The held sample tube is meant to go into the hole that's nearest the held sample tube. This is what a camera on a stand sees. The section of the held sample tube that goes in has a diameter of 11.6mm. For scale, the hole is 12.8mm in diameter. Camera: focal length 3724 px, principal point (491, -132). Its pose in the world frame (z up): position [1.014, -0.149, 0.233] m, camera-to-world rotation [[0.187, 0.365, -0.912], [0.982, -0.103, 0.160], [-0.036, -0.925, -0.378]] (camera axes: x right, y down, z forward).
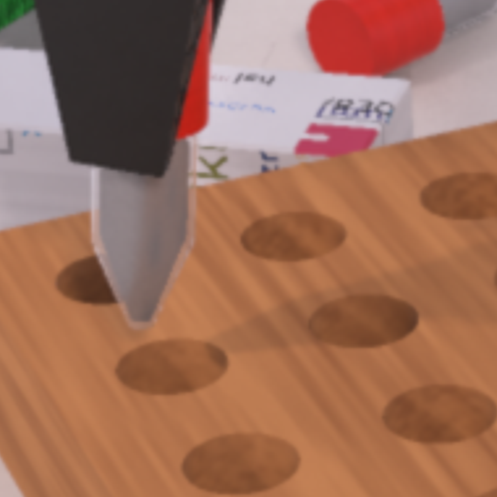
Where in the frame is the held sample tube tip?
(140, 324)
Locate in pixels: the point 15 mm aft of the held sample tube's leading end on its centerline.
(143, 201)
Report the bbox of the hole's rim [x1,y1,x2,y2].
[115, 338, 228, 395]
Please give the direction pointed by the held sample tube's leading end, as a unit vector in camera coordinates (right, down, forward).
[-0.05, 0.95, 0.30]
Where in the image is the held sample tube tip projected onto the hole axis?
(169, 325)
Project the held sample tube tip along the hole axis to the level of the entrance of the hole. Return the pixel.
(144, 364)
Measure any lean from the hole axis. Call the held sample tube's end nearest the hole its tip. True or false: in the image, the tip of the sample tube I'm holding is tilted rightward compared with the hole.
False
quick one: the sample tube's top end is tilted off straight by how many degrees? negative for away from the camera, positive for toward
-4°
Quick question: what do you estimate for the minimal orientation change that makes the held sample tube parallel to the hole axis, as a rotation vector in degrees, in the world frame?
[6, 4, 0]
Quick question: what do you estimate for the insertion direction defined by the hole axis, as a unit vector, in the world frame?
[0.00, 0.00, -1.00]
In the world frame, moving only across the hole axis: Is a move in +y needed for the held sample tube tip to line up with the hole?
yes
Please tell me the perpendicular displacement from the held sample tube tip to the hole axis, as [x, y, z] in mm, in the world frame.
[1.2, 3.1, 0.0]
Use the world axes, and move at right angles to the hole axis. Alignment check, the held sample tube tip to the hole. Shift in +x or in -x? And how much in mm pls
+x, 1 mm
